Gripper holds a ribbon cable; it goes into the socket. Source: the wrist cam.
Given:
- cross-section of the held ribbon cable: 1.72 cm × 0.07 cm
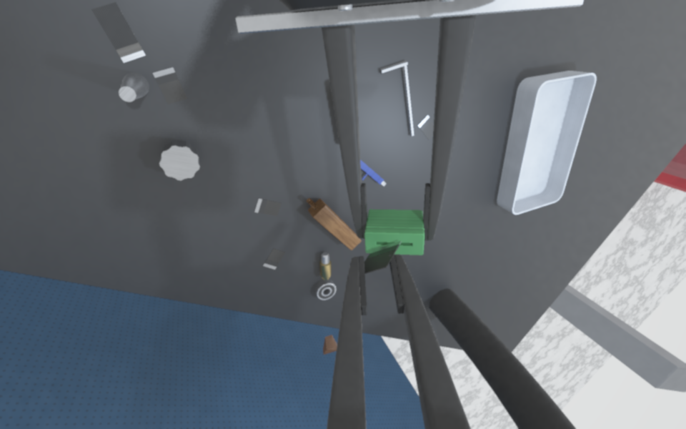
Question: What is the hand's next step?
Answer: Tilt the ribbon cable's tail end 13.8° right and 10.5° away from the camera, pivoting on its tip. Twist it 28.2° clockwise, as seen from its tail end. Shift the ribbon cable 3.8 mm right. Then guide it straight in.
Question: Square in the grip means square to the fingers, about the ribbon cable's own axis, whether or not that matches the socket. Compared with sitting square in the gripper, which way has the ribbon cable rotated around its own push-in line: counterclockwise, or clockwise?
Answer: It has rotated counterclockwise, by 25.3 degrees.
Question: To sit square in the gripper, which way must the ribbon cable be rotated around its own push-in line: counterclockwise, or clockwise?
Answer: It must be rotated clockwise, by 25.3 degrees.
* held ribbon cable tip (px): [386, 246]
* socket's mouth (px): [394, 244]
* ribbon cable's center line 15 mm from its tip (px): [377, 259]
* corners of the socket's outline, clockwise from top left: [376, 242], [412, 243], [412, 246], [376, 245]
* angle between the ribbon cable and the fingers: 23.5°
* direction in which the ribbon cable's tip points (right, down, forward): [0.39, -0.35, 0.85]
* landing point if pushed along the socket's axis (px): [386, 243]
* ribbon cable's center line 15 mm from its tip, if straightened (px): [385, 265]
